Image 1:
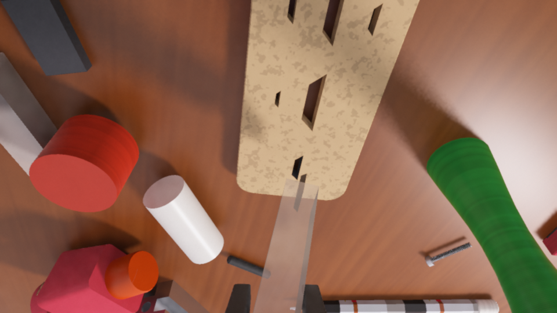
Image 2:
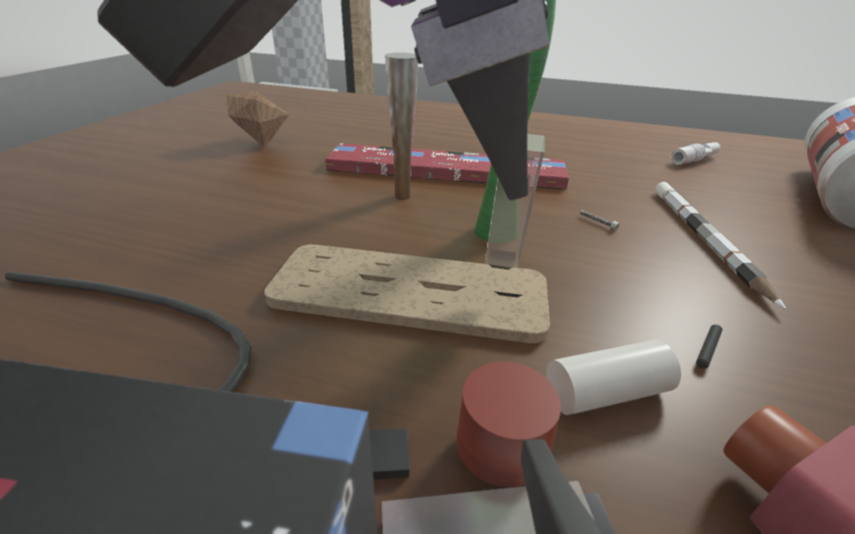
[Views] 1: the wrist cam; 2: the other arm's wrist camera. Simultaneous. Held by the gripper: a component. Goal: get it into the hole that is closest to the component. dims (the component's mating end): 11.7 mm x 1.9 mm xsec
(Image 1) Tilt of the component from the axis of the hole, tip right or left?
Right

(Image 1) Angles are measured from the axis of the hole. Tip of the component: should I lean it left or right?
Left.

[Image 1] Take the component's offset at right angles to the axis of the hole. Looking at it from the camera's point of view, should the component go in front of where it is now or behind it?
behind

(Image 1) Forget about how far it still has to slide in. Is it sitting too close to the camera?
Yes
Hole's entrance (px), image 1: [296, 167]
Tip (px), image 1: [301, 183]
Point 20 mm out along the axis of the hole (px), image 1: [298, 203]
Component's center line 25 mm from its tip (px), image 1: [290, 236]
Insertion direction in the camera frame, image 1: [0.00, -0.65, 0.76]
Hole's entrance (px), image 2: [508, 294]
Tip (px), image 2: [500, 267]
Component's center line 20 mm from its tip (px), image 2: [506, 234]
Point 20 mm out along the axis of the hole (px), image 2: [513, 259]
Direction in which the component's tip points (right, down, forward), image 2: [-0.02, 0.71, 0.70]
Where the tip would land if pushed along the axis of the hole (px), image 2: [496, 292]
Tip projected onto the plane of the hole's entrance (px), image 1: [299, 158]

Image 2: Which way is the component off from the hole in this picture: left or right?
left

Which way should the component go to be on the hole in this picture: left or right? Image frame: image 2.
right
